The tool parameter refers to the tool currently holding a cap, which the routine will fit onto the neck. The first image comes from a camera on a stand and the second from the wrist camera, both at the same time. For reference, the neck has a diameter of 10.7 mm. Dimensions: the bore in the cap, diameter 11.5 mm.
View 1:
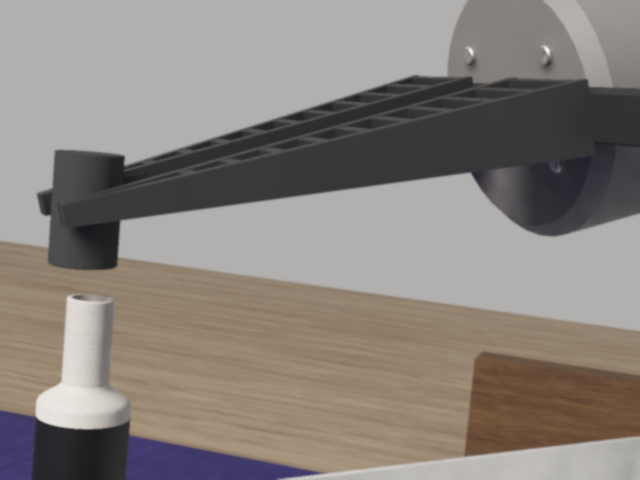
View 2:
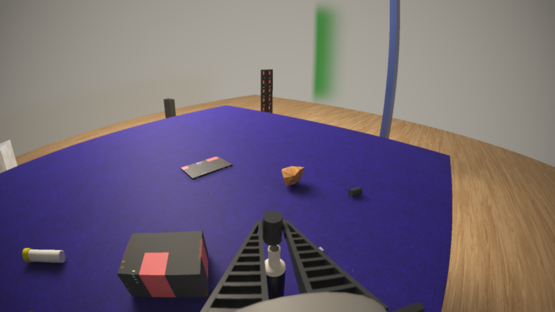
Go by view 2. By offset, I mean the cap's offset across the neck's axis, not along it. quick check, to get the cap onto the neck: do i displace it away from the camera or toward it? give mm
toward the camera, 3 mm

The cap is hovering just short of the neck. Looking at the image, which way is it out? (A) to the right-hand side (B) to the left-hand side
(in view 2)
B
